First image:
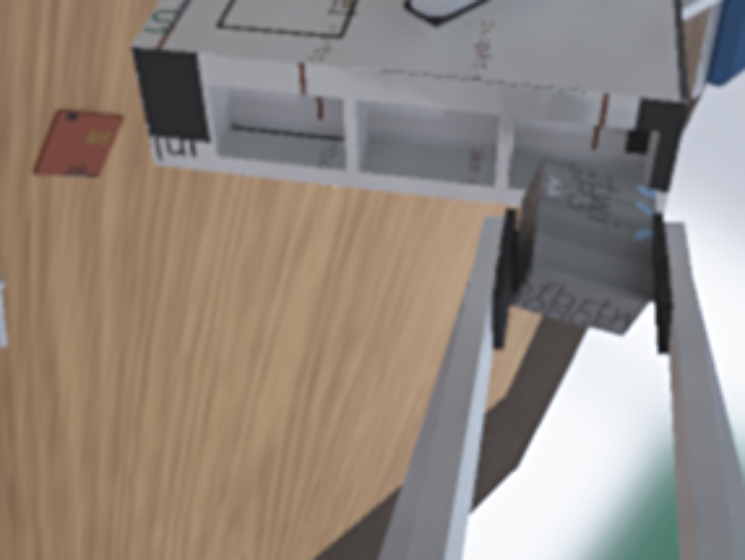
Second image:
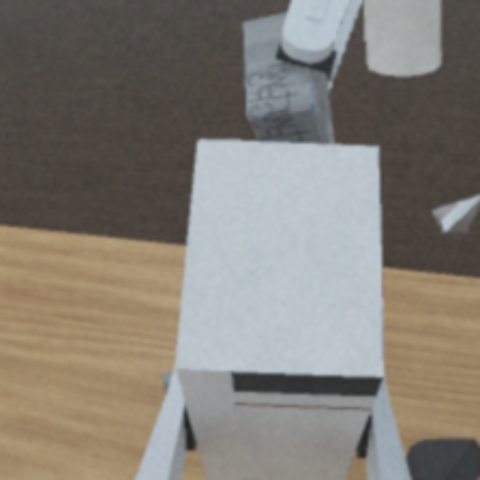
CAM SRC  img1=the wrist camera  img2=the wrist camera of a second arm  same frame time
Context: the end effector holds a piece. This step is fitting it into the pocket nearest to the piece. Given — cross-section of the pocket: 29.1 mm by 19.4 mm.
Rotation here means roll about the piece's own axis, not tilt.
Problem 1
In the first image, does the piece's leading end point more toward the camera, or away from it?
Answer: away
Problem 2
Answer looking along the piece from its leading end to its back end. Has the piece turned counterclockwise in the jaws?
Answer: yes
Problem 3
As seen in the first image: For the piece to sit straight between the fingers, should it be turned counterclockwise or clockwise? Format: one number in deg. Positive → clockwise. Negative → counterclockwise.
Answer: -21
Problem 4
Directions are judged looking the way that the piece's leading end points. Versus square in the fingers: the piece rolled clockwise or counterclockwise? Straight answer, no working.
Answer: clockwise
